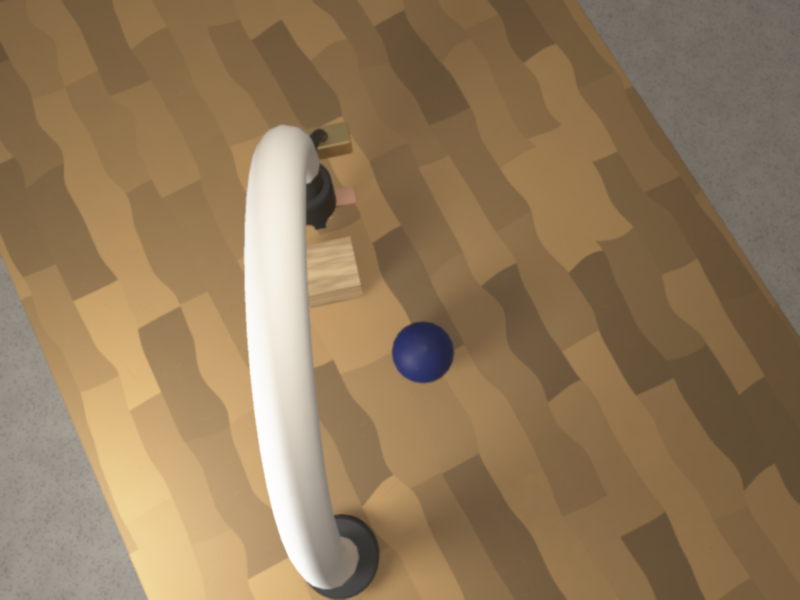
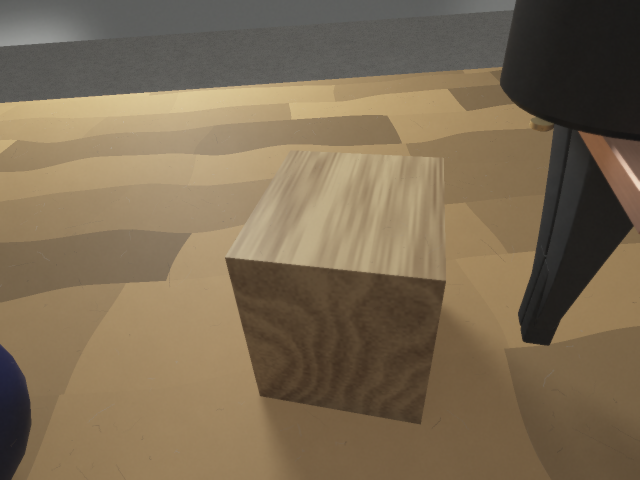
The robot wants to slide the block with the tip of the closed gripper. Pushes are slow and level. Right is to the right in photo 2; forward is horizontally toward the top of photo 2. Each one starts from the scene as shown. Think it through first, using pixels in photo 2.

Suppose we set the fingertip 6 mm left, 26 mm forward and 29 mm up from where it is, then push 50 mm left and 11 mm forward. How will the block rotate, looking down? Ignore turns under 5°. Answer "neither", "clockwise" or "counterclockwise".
Center of mass: (351, 278)
Path: (508, 224) to (372, 214)
Looking along the push, its line passes 24 mm right of the center of mass.
Pushing on the right turns it counterclockwise.
Answer: counterclockwise

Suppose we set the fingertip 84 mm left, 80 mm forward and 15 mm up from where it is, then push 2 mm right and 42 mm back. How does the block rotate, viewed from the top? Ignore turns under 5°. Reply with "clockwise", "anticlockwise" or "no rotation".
Center of mass: (351, 278)
Path: (306, 191) to (309, 242)
Looking along the push, its line passes 15 mm right of the center of mass.
Pushing on the right turns it counterclockwise.
Answer: anticlockwise

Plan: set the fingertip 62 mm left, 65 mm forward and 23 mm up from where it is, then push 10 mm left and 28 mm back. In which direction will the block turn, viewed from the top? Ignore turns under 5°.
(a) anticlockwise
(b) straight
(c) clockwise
Center of mass: (351, 278)
Path: (352, 191) to (332, 228)
Looking along the push, its line passes 13 mm right of the center of mass.
Pushing on the right turns it counterclockwise.
Answer: a

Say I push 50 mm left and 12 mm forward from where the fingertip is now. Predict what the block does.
Center of mass: (351, 278)
Path: (532, 329) to (392, 310)
Looking along the push, its line passes 1 mm right of the center of mass.
That leaves almost no lever to turn it.
Answer: It slides along with almost no turn.

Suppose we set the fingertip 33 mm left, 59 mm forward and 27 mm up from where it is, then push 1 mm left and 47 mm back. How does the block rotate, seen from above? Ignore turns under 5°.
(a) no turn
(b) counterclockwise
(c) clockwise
Center of mass: (351, 278)
Path: (420, 186) to (442, 253)
Looking along the push, its line passes 32 mm left of the center of mass.
Pushing on the left turns it clockwise.
Answer: c

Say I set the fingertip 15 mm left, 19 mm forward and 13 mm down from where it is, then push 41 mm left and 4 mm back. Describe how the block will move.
Center of mass: (351, 278)
Path: (470, 314) to (373, 325)
The line of the push goes through the center of mass.
That leaves almost no lever to turn it.
Answer: It slides along with almost no turn.

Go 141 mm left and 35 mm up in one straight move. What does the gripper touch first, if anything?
Path of the gripper's tip: (532, 329) to (122, 275)
Height above the table: 18 mm to 53 mm
After 34 mm, a finger hits the block at (444, 247).
Answer: The block

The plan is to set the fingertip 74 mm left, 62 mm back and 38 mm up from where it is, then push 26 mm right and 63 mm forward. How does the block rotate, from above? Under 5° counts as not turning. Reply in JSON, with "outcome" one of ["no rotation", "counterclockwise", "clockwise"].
Center of mass: (351, 278)
Path: (330, 459) to (409, 253)
Looking along the push, its line passes 22 mm right of the center of mass.
Pushing on the right turns it counterclockwise.
Answer: {"outcome": "counterclockwise"}
